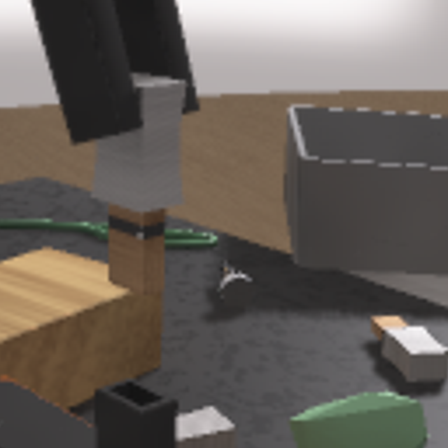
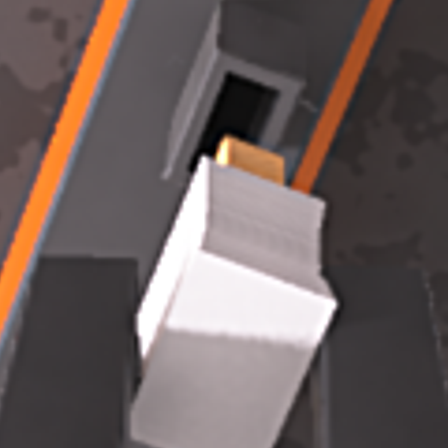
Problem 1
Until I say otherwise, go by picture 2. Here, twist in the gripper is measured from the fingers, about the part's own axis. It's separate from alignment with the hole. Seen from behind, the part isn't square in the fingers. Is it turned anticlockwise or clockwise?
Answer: clockwise
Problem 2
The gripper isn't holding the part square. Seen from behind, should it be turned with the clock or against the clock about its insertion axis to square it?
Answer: It should be turned against the clock.
